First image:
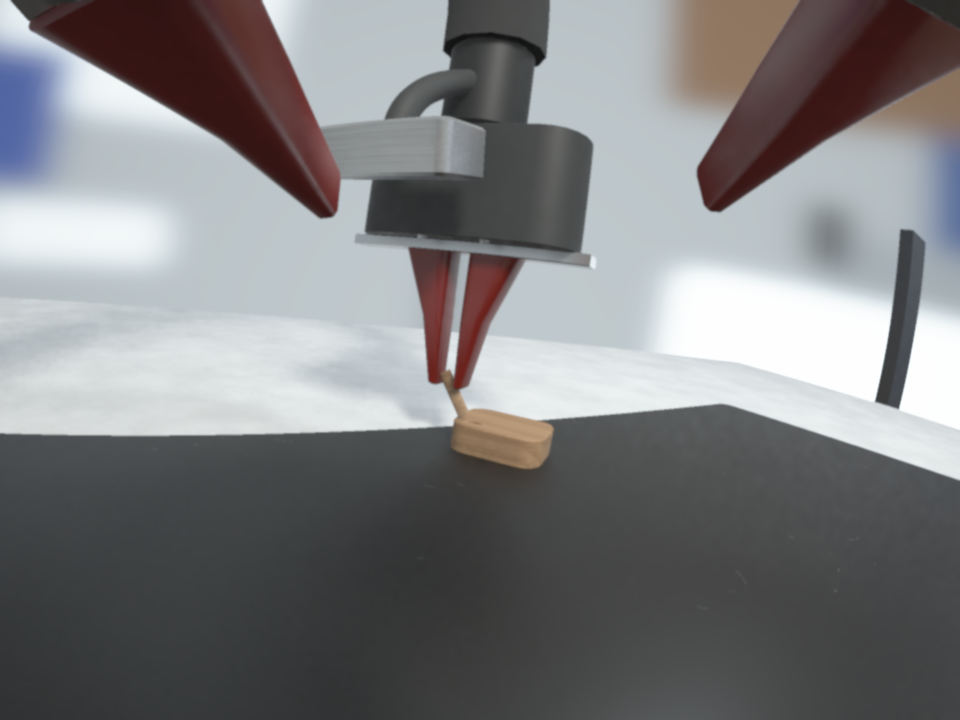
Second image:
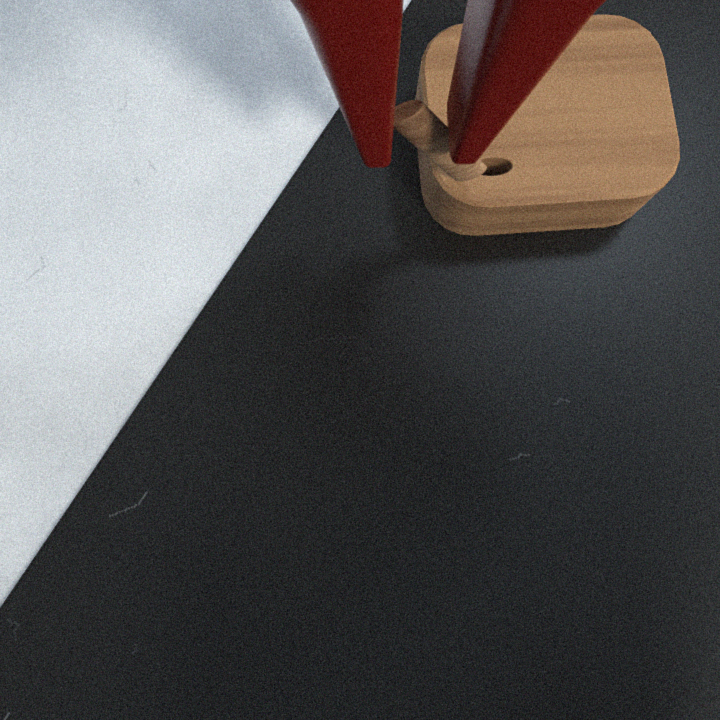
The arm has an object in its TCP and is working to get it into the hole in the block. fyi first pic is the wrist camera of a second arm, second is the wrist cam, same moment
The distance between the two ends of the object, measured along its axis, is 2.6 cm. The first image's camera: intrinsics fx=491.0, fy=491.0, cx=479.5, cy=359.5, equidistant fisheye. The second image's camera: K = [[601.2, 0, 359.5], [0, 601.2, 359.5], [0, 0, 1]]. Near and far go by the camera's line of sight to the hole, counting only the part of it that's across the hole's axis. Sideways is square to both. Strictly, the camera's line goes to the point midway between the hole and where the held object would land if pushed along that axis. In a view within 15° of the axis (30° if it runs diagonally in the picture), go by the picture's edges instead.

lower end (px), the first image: (464, 415)
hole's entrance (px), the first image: (474, 422)
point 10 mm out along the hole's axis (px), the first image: (477, 404)
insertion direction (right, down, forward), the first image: [-0.14, 0.98, 0.16]
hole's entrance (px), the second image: (492, 166)
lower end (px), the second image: (469, 172)
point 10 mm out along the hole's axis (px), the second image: (504, 139)
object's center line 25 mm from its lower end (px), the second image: (405, 113)
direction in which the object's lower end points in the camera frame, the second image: [0.56, 0.12, 0.82]
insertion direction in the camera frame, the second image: [-0.01, 0.18, 0.98]
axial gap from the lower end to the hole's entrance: 3.1 mm
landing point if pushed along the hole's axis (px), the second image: (466, 180)
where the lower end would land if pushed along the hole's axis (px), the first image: (463, 421)
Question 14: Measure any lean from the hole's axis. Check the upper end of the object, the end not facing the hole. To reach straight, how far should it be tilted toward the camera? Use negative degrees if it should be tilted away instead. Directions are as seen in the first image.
13.6°
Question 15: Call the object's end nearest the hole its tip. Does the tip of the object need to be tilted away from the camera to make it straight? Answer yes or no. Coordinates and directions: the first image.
yes
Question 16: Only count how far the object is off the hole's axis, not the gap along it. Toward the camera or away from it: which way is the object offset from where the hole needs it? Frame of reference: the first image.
Toward
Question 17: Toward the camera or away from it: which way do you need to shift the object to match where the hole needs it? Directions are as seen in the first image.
Away
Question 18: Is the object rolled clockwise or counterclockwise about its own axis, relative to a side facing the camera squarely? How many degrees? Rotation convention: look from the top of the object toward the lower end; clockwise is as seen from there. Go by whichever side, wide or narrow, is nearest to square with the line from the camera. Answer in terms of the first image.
Hard to tell from this view: probably between 57.0° clockwise and 21.0° clockwise. I'd look again from closer, or from another side.
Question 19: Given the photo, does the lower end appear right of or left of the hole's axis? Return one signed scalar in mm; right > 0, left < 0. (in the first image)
-6.0
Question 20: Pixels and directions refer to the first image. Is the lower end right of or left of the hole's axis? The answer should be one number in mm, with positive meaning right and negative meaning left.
-6.0
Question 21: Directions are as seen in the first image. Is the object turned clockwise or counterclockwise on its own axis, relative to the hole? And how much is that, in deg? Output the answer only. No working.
clockwise, 2.4°
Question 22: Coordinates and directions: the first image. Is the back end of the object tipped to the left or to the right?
left
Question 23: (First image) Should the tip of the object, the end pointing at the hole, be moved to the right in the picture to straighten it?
No
